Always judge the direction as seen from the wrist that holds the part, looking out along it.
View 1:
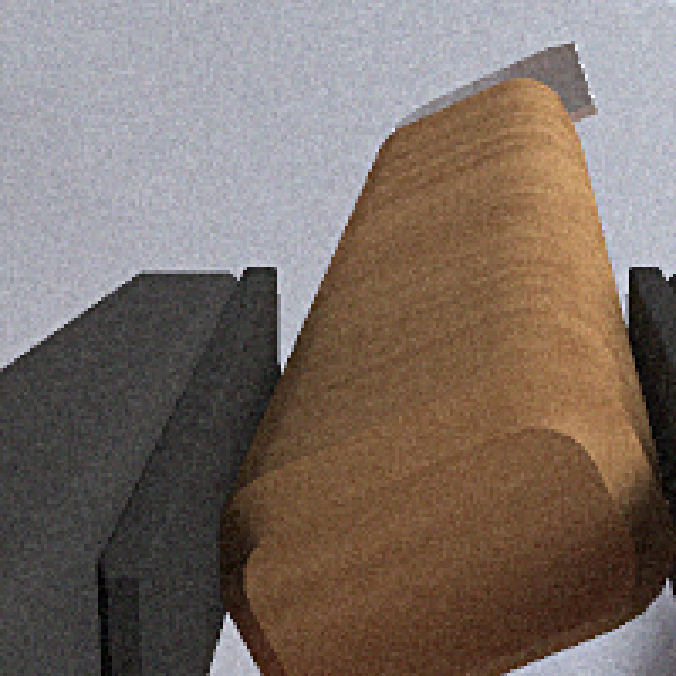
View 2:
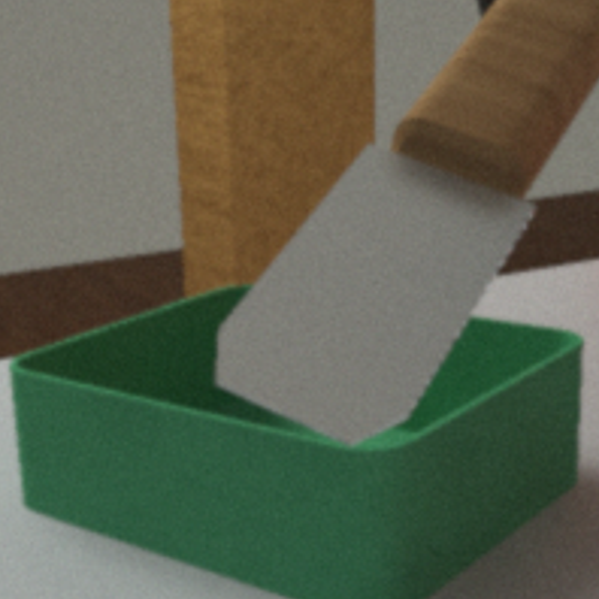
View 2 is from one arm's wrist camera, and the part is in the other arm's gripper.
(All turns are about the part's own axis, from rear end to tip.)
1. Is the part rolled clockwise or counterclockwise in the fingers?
Counterclockwise
